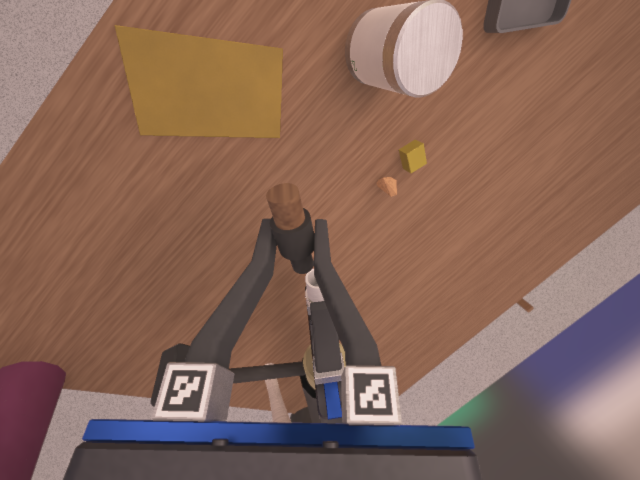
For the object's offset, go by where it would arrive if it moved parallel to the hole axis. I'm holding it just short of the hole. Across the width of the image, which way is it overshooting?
To the left.
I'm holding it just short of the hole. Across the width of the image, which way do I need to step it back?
To the right.
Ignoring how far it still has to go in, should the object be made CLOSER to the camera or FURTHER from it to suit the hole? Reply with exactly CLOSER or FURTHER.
FURTHER
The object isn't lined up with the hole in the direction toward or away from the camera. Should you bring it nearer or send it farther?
Farther
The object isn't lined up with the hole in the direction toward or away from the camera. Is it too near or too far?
Too near
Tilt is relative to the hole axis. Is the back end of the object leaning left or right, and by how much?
Left, 5°
